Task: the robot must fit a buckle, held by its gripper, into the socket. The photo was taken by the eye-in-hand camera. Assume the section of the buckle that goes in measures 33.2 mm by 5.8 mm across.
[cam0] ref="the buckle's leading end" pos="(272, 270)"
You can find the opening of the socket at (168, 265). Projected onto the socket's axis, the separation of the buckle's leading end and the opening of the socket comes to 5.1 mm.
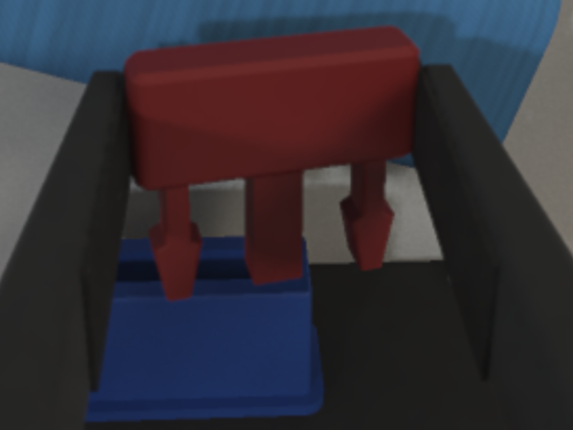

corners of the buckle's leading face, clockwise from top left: (160, 274), (368, 242), (383, 267), (167, 301)
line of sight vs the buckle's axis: 53°
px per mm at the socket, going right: 6.9
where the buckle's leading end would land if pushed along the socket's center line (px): (272, 300)
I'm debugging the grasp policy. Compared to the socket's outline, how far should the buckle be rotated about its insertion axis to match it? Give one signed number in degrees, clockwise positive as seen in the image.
12°
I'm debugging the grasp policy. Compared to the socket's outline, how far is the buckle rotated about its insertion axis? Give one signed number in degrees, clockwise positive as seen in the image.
-12°
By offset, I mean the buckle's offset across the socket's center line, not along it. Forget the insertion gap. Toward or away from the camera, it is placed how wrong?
Too much toward the camera
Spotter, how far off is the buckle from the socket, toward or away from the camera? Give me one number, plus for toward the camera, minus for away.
+8.3 mm
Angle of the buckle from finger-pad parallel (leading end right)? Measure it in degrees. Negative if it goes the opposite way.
0
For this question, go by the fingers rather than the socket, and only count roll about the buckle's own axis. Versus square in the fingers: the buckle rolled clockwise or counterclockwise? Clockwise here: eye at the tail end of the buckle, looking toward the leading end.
counterclockwise
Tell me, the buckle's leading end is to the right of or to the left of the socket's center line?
right
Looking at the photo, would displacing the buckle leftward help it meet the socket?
Yes
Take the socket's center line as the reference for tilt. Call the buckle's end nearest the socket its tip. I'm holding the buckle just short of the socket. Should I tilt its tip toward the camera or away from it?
Away from the camera.
